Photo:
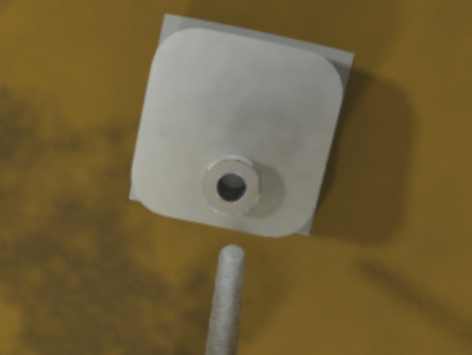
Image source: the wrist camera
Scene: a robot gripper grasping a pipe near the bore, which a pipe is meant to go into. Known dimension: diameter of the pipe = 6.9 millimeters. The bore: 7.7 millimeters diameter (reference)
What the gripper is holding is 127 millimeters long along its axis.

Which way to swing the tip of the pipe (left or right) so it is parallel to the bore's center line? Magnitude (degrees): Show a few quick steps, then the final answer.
Tip at (232, 256)
30 mm back along its center line: (225, 314)
If it were straight, that would be at (226, 289)
The difference has a component of 1.6 px left
At about 4.3 px/mm, that's 1.6 / 4.3 = 0.4 mm
Its rear end leans asin(0.4 / 30) = 1° that way, so its tip points right
=> 1° left

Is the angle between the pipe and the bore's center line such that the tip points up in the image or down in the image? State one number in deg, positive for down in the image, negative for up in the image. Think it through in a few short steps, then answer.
Tip at (232, 256)
30 mm back along its center line: (225, 314)
If it were straight, that would be at (226, 289)
The difference has a component of 26.0 px down in the image
At about 4.07 px/mm, that's 26.0 / 4.07 = 6.4 mm
Its rear end leans asin(6.4 / 30) = 12° that way, so its tip points up in the image
=> -12

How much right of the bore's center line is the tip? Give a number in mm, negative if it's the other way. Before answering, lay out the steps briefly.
Tip at (232, 256), bore at (231, 187)
Gap along the axis ≈ 0.9 mm
Pushed straight in, it lands at (232, 255)
Its miss has a component of 0.3 px right
Scale that way ≈ 3.8 px/mm
Offset = 0.3 / 3.8 = 0.1 mm
=> 0.1

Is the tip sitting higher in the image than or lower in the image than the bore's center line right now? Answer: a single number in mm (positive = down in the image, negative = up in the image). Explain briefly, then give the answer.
Tip at (232, 256), bore at (231, 187)
Gap along the axis ≈ 0.9 mm
Pushed straight in, it lands at (232, 255)
Its miss has a component of 68.1 px down in the image
Scale that way ≈ 3.66 px/mm
Offset = 68.1 / 3.66 = 18.6 mm
=> 18.6
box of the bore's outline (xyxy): [216, 173, 245, 202]
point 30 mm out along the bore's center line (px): (225, 209)
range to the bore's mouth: 21.0 cm
